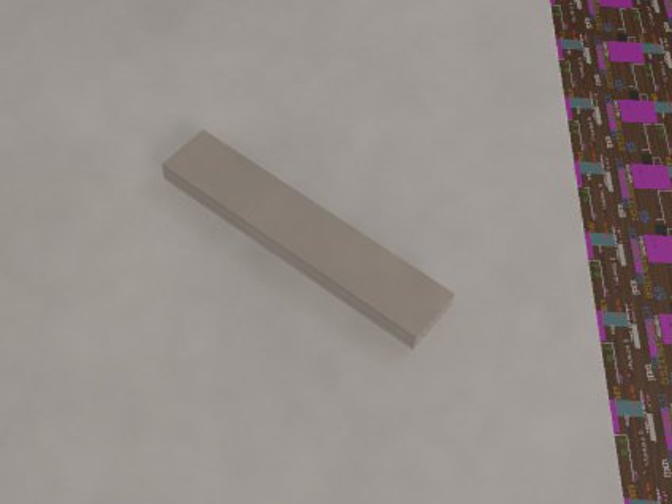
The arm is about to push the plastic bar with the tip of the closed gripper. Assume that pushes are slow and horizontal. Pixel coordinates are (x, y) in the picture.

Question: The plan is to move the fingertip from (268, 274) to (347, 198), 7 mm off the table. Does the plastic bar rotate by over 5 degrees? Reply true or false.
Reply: true
